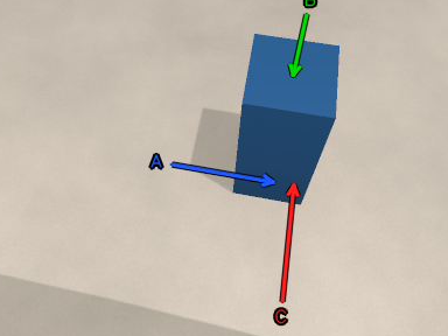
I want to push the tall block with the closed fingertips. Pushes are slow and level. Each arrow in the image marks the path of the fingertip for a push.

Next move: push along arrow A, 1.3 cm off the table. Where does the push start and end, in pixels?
From (172, 164) to (272, 182)

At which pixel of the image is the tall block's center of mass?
(279, 127)

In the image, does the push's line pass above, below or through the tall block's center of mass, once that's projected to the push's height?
Below it

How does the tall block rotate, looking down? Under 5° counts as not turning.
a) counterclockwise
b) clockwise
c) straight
a
